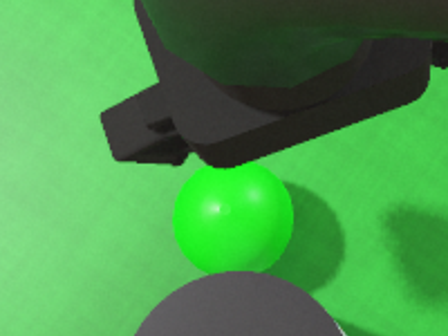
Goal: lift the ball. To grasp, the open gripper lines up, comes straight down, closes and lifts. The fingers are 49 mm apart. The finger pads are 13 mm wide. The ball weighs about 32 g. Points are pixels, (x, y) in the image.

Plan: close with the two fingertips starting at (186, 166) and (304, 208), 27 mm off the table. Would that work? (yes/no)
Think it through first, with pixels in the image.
Way in: clear.
The fingers overlap it by 19 mm from their tips.
Width at the pads: 43 mm
Once gripped, the pads press on it about 20° from head-on.
Weight: about 32 g
Center of mass: (233, 218), 13 mm horizontally from the middle of where it's gripped
The pads can hold that.
Answer: yes
